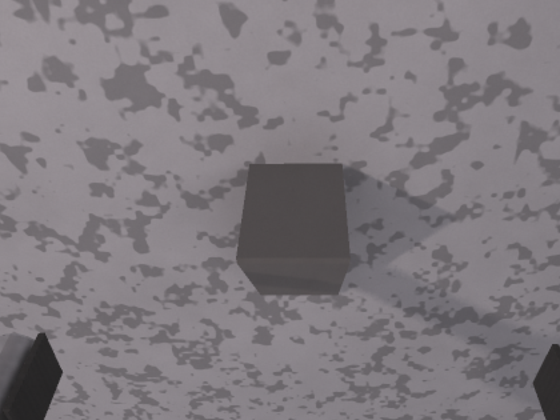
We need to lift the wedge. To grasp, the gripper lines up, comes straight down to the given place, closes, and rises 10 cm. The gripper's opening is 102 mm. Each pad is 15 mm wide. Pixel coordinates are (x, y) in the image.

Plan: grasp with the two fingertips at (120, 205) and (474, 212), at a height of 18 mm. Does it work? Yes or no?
Yes
